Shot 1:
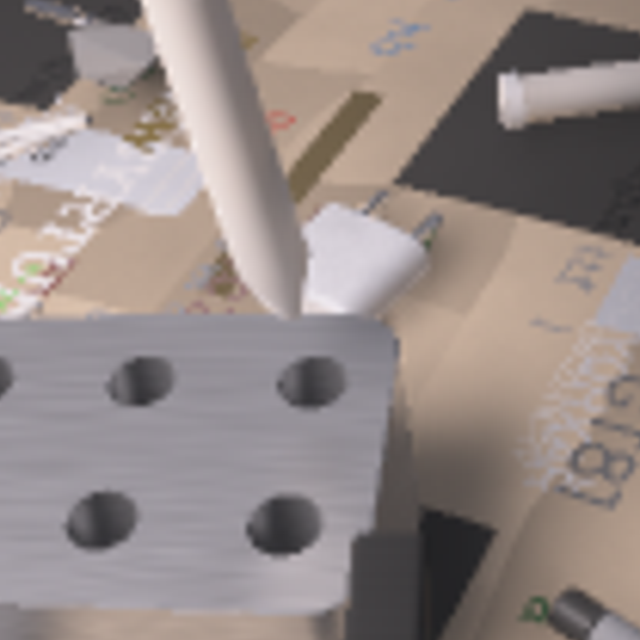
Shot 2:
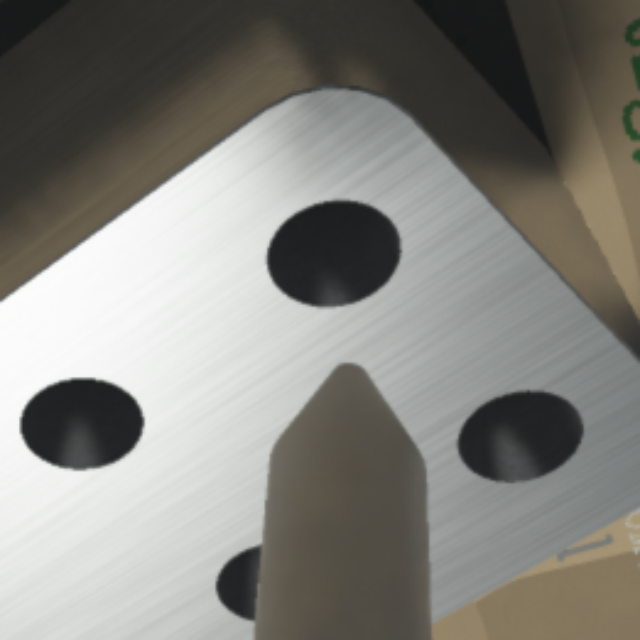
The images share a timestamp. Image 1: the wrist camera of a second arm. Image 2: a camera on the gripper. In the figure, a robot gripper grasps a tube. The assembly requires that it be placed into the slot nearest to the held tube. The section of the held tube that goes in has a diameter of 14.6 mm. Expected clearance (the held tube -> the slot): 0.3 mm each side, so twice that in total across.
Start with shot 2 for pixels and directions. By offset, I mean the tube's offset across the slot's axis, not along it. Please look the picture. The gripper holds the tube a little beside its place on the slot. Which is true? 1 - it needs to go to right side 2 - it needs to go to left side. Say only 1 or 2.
1
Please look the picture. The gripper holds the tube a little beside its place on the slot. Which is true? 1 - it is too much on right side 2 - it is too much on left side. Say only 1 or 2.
2
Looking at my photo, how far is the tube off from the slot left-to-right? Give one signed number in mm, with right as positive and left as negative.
-1.9 mm
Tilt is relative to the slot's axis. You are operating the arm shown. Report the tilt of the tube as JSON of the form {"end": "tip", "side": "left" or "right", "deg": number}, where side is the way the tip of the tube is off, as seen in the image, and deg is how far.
{"end": "tip", "side": "right", "deg": 11}
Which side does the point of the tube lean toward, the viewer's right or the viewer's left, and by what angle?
The viewer's right, 11°
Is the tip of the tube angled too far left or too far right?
Too far right
